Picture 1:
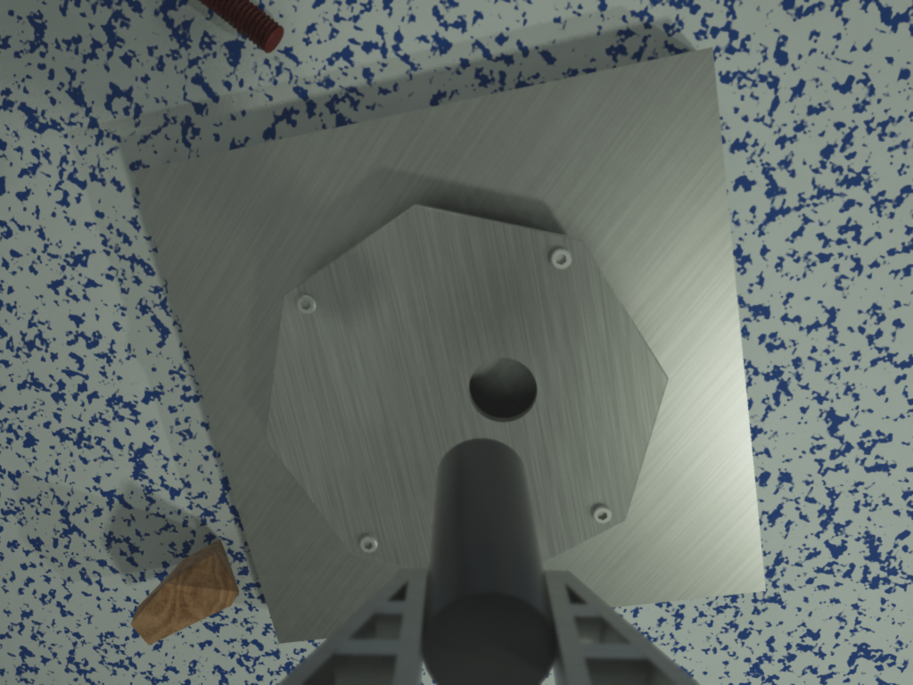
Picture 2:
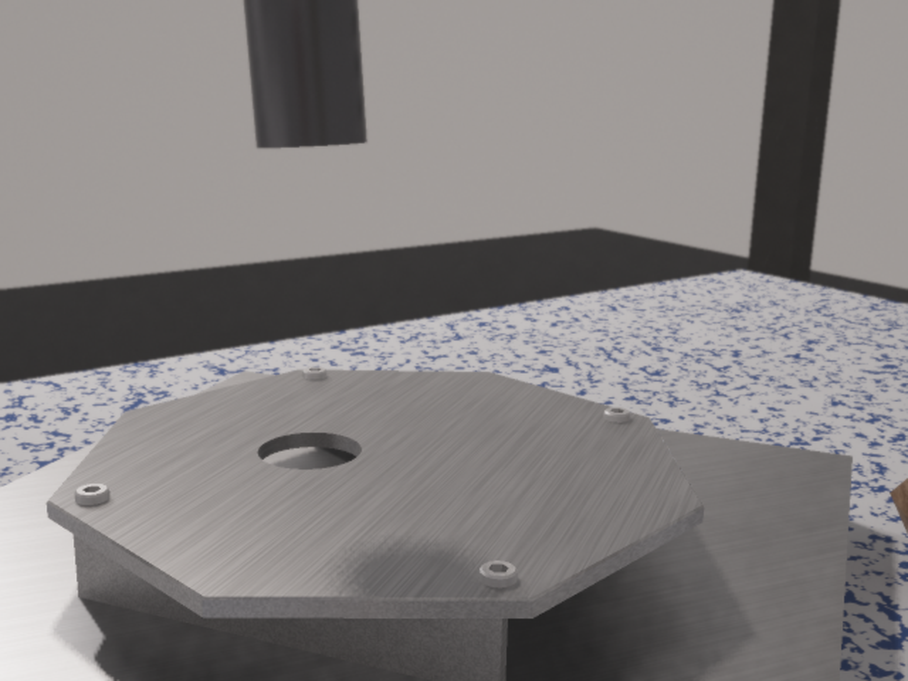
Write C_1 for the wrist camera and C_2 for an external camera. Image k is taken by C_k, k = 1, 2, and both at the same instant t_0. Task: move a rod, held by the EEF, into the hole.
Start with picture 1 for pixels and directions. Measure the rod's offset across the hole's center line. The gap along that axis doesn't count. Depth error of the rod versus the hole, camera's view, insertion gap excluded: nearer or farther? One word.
nearer
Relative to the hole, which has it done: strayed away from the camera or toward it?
toward
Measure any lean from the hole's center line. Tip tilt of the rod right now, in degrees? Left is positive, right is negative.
+5°
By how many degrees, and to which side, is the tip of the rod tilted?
5° to the left
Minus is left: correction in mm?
2.9 mm
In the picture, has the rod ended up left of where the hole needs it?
Yes
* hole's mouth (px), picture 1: (502, 390)
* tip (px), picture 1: (481, 480)
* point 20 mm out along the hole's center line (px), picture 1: (500, 414)
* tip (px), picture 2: (312, 145)
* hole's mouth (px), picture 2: (310, 450)
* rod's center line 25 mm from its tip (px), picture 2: (301, 7)
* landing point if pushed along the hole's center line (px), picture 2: (317, 454)
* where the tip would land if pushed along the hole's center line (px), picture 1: (493, 386)
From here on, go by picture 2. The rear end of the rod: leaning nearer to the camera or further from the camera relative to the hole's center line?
further
